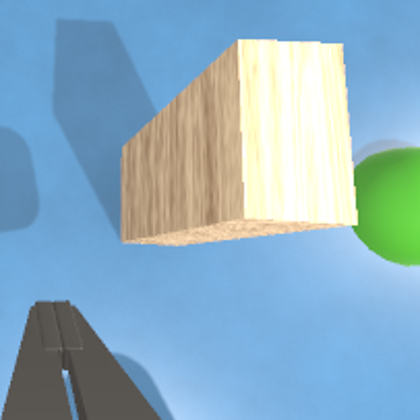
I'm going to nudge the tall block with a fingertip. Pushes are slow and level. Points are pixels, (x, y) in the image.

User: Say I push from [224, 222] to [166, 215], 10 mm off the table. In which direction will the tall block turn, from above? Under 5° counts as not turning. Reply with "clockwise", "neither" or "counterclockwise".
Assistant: clockwise
